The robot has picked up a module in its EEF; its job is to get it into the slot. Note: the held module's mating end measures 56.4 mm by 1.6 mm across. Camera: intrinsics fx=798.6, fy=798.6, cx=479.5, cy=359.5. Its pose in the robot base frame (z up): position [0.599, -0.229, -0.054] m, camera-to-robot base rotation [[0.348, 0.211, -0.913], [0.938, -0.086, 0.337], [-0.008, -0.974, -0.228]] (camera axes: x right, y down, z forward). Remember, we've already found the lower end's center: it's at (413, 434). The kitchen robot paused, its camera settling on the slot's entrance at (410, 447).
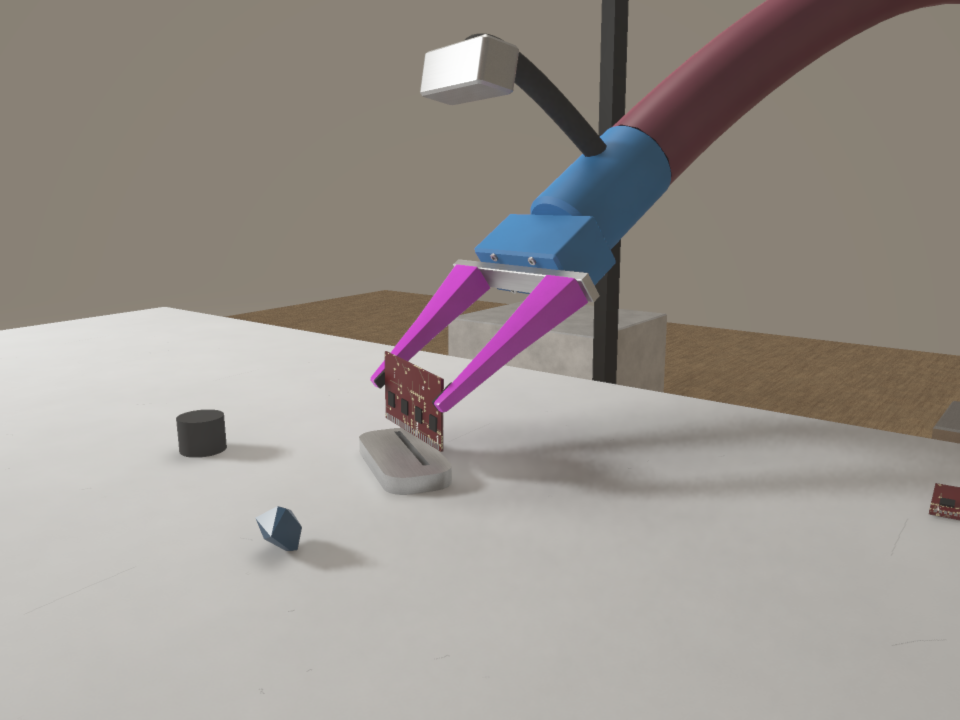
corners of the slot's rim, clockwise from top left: (393, 431), (400, 430), (430, 464), (422, 465)
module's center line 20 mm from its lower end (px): (412, 399)
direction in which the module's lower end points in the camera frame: [-0.02, 0.95, 0.31]
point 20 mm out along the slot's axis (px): (409, 411)
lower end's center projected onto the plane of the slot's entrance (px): (413, 444)

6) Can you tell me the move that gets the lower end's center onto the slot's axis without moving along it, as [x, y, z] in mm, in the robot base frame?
[4.3, -2.6, 0.0]

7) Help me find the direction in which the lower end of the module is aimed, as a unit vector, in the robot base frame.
[-0.08, 0.00, -1.00]

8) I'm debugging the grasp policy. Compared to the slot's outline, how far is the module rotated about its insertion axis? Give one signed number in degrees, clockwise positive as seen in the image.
-16°

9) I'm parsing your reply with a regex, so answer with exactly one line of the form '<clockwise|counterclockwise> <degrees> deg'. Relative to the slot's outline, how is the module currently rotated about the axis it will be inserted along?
counterclockwise 16 deg

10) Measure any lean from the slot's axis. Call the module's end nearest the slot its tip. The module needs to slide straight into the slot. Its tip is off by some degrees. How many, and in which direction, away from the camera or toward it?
5 degrees, away from the camera.

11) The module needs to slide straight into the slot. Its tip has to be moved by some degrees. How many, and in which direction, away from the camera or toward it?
5 degrees, toward the camera.

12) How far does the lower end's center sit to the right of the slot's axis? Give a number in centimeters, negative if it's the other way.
0.14

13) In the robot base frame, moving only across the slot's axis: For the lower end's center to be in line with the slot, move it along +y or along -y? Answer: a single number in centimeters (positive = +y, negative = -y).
-0.26

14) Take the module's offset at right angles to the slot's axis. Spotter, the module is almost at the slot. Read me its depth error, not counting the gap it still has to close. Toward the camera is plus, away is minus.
-4.9 mm

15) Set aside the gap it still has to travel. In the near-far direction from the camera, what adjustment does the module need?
Move it nearer the camera.
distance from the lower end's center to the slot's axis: 0.50 cm
